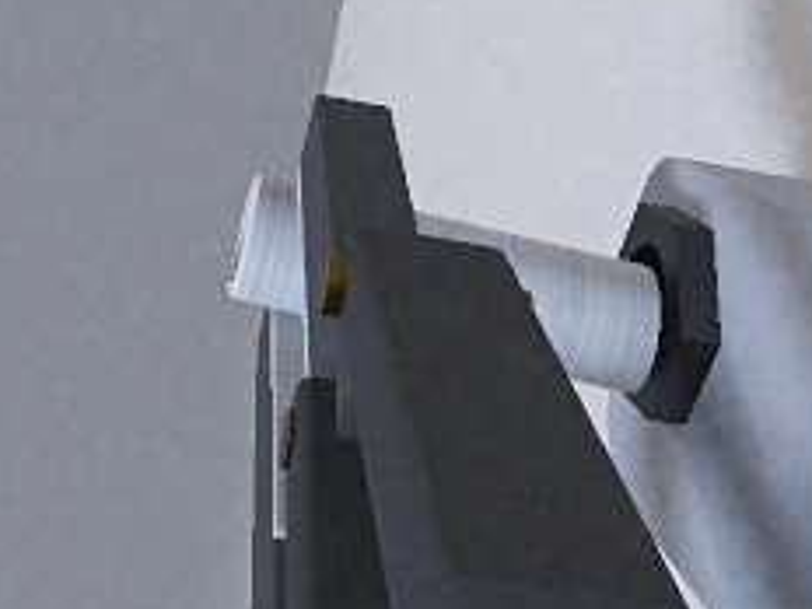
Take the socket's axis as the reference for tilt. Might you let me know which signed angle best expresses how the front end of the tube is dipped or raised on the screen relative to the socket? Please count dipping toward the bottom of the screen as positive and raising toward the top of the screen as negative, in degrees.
+4°
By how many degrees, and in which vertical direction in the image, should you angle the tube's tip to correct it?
4° up
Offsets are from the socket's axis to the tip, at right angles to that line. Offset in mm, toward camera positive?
3.7 mm
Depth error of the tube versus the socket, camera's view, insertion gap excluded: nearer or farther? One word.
nearer
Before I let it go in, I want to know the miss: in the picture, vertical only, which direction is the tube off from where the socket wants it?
Down
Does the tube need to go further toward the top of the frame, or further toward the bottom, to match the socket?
Further toward the top
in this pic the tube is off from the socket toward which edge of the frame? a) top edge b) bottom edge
b
